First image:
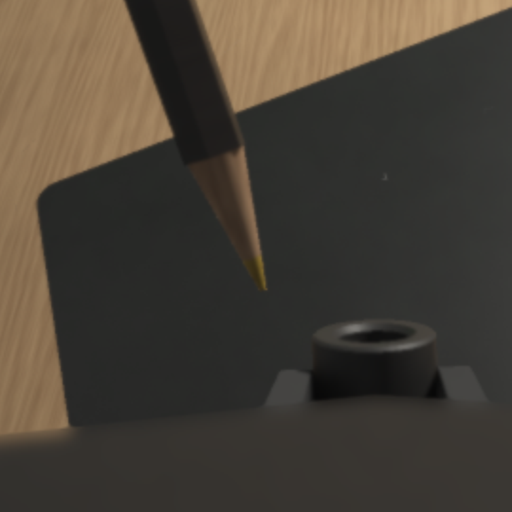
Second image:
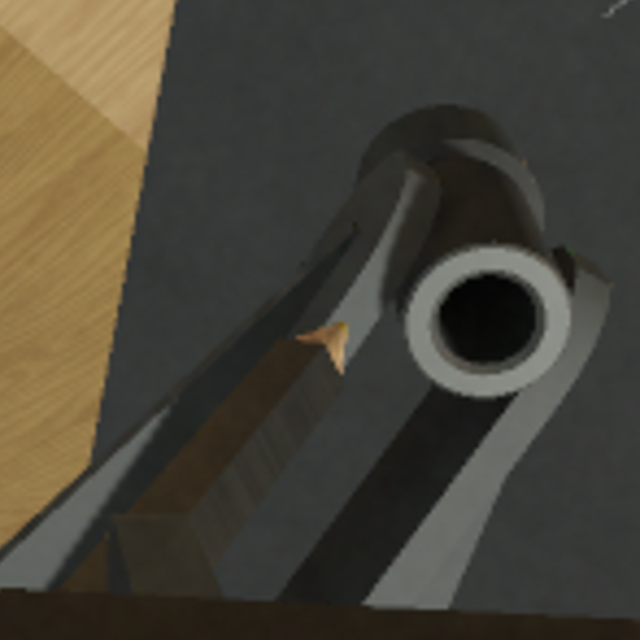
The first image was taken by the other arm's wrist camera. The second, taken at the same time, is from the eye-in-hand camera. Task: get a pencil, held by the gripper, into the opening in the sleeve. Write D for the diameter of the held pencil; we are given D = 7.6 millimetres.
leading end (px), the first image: (262, 289)
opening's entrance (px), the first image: (373, 332)
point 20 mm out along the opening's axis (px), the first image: (369, 166)
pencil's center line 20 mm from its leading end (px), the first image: (203, 121)
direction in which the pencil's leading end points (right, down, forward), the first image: [0.30, 0.92, 0.26]
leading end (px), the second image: (342, 325)
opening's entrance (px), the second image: (487, 323)
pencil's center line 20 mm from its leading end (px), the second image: (289, 392)
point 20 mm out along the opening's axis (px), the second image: (518, 410)
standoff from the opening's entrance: 6.6 mm
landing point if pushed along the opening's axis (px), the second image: (337, 299)
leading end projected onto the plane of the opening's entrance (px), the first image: (265, 345)
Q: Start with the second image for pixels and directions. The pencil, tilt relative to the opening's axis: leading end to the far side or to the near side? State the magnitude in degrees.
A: far side, 9°
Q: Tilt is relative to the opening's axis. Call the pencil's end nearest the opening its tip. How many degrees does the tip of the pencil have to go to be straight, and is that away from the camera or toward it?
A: 9°, toward the camera
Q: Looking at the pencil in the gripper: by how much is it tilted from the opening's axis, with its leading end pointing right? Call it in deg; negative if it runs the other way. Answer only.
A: 14
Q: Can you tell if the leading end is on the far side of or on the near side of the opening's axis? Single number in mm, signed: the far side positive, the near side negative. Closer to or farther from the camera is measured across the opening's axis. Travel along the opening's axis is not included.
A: -5.8
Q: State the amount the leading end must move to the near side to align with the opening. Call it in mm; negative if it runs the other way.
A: -5.8
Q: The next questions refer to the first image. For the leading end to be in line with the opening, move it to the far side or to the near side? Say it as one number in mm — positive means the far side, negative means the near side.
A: 4.3
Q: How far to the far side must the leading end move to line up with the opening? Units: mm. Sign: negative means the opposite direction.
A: 4.3
